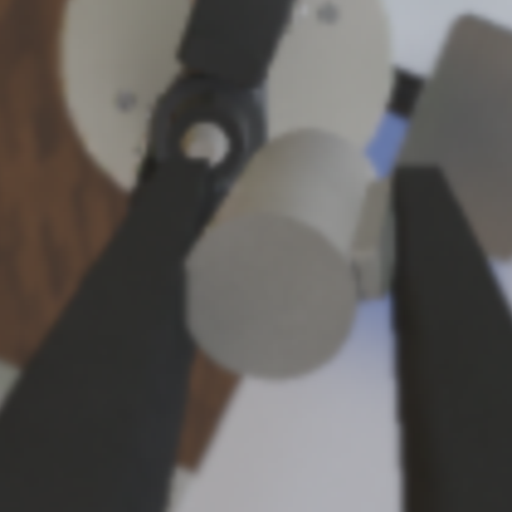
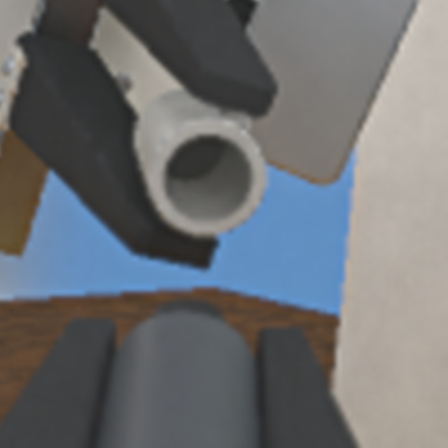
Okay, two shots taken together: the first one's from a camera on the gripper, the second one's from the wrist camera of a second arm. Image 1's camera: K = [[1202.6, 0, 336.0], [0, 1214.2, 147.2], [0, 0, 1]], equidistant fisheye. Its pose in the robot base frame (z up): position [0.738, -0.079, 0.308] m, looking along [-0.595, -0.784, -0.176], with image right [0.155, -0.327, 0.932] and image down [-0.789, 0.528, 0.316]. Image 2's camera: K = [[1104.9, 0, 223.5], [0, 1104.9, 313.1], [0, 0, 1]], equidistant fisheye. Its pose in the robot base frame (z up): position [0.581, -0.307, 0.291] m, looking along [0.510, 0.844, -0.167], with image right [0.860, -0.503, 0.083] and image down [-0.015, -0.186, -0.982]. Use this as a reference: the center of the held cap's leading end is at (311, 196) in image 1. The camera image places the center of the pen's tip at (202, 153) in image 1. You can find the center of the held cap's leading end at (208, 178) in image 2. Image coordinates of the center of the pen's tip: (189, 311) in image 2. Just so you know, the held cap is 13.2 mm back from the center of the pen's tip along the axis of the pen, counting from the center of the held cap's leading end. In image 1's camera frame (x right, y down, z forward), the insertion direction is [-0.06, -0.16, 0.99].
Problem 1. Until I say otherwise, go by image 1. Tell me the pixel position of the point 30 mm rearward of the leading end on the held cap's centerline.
(270, 294)

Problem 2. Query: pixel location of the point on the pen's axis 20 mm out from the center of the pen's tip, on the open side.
(192, 184)

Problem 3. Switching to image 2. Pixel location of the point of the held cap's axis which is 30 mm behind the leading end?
(184, 139)

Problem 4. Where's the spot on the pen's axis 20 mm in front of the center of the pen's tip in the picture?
(194, 249)

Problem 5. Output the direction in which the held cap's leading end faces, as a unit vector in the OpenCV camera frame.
[0.14, 0.33, -0.94]

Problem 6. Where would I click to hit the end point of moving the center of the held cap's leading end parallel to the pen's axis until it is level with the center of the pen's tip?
(206, 214)

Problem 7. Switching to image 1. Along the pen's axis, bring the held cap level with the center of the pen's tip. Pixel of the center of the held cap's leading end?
(307, 175)

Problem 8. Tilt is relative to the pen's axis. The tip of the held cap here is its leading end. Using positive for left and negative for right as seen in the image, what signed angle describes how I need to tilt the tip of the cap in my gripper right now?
9.2°

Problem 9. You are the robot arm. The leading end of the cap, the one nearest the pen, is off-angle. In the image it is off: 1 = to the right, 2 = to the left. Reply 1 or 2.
1

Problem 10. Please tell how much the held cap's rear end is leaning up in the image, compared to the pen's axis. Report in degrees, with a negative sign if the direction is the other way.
-5.1

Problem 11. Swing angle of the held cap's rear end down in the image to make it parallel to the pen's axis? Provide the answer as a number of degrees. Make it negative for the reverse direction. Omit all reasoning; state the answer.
-5.1

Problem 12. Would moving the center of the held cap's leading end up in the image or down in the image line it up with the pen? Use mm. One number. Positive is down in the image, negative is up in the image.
-2.9

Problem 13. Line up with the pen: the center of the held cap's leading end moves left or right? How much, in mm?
Left, 12.9 mm

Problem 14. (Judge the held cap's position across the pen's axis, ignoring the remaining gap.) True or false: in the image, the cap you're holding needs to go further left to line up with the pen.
True

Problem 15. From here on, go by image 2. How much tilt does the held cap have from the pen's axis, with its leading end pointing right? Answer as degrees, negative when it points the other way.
+7.7

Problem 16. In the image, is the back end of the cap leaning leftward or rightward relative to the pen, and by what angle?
Leftward, 7.7°

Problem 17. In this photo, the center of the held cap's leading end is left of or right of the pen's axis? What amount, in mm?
Right, 1.2 mm
